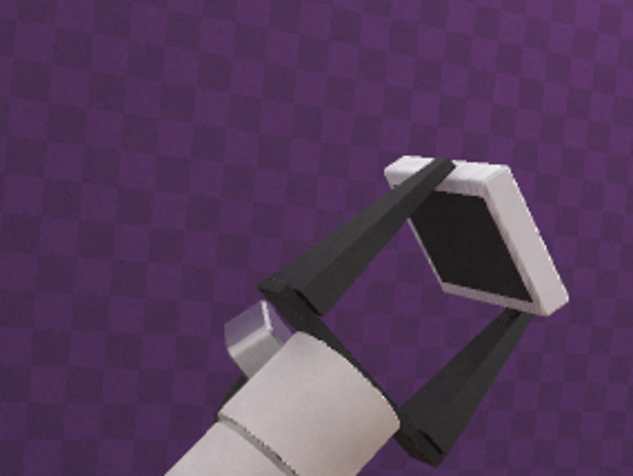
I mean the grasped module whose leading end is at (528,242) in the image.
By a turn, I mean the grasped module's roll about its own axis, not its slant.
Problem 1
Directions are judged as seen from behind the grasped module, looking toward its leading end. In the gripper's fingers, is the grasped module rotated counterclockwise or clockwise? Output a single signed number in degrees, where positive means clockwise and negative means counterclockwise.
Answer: -12

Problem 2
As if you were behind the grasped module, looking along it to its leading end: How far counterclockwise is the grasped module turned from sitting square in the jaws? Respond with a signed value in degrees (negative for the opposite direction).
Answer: 12

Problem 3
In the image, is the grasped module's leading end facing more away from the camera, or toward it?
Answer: toward

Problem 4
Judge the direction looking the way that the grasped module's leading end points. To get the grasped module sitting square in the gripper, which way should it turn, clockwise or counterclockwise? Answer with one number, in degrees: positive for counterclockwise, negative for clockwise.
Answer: -12

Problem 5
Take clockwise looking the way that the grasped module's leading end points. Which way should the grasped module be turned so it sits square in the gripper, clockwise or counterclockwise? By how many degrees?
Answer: clockwise, 12 deg
